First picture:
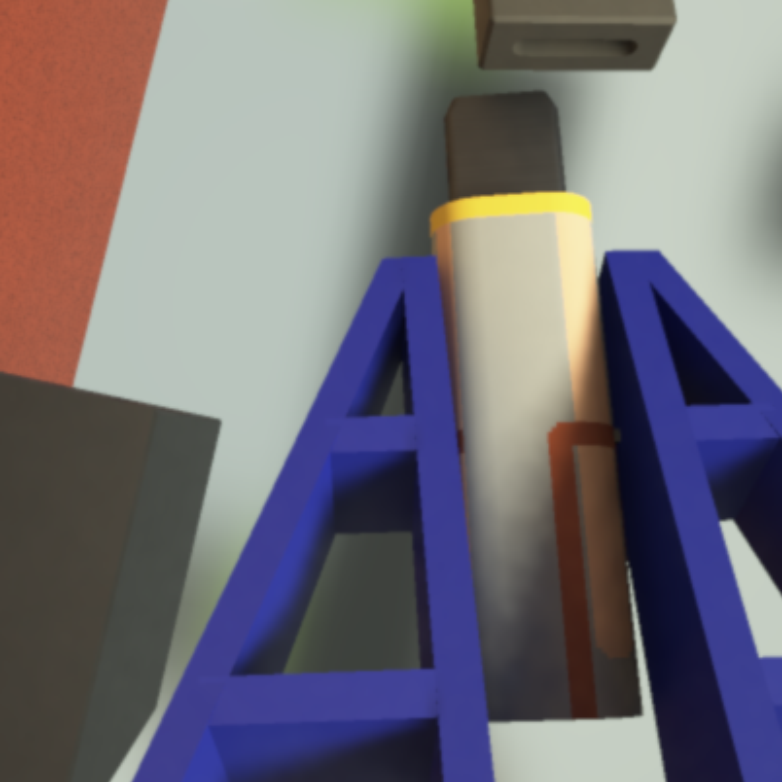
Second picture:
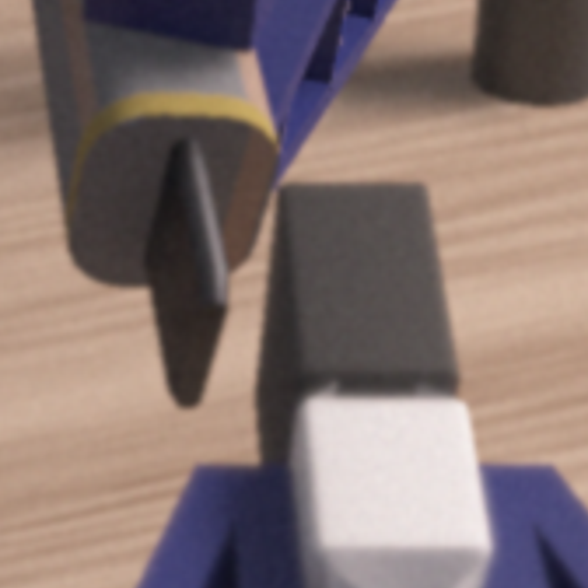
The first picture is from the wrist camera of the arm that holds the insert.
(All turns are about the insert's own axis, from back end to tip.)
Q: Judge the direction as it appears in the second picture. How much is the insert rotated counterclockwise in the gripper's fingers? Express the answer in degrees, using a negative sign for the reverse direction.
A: -5.7

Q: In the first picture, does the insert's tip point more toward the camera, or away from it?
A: away
